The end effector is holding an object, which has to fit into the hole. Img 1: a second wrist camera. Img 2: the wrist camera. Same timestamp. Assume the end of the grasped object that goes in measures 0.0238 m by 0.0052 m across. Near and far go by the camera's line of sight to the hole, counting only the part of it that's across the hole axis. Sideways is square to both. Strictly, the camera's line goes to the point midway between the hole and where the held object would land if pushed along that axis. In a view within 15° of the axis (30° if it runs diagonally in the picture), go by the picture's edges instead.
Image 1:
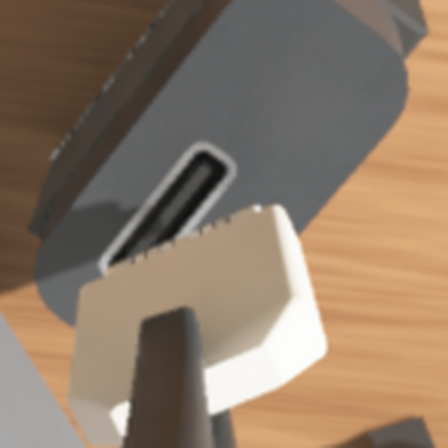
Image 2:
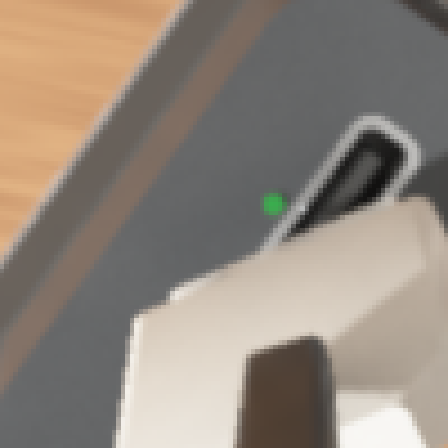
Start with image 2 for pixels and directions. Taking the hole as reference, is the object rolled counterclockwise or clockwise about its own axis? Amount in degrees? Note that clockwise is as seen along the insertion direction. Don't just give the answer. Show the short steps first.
Across its tip, its midline runs from (179, 314) to (408, 216)
Matched to the hole, that would run from (220, 359) to (368, 169)
So it's rolled about 29° clockwise
Final answer: clockwise, 29°
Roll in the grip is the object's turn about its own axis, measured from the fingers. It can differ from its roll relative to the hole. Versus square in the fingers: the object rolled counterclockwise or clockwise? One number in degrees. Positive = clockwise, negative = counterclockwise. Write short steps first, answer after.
Across its tip, its midline runs from (179, 314) to (408, 216)
Square in the fingers, that would run from (174, 303) to (413, 228)
So it's rolled about 6° counterclockwise
Final answer: -6
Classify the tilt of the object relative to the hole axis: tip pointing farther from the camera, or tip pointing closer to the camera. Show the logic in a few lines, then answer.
If it were straight, the object would be seen about 17° from end-on
It's seen about 21° from end-on
Its rear end leans 21 - 17 = 4° farther from the camera, so its tip points closer to the camera
Final answer: closer
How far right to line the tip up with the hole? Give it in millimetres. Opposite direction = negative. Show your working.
Tip at (293, 266), hole at (319, 234)
Gap along the axis ≈ 11.2 mm
Pushed straight in, it lands at (282, 235)
Its miss has a component of 34.6 px left
Scale that way ≈ 10.03 px/mm
Offset = 34.6 / 10.03 = 3.4 mm
Final answer: 3.4
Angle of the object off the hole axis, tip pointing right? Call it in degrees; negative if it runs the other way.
6
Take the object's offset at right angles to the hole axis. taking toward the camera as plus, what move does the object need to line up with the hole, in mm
-1.3 mm
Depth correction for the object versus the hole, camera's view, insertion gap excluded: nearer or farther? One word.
farther
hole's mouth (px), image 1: (166, 218)
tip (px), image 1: (187, 252)
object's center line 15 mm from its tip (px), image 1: (190, 293)
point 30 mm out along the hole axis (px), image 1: (149, 314)
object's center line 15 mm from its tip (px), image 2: (295, 326)
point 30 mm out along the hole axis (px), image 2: (355, 324)
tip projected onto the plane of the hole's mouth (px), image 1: (192, 219)
